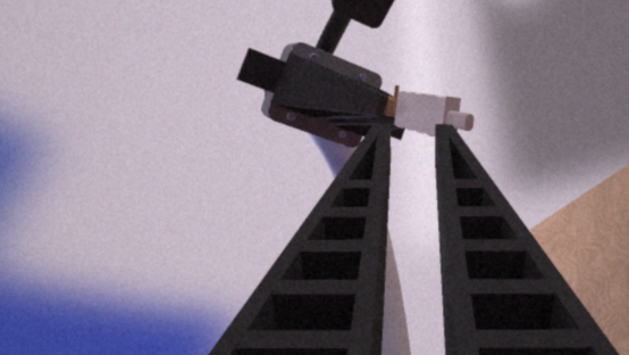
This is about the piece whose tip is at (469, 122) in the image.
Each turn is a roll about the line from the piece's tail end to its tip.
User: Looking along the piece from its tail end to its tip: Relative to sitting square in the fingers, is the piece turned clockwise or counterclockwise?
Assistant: Clockwise
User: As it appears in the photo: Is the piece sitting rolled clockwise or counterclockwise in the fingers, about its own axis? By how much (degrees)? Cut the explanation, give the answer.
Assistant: 14° counterclockwise
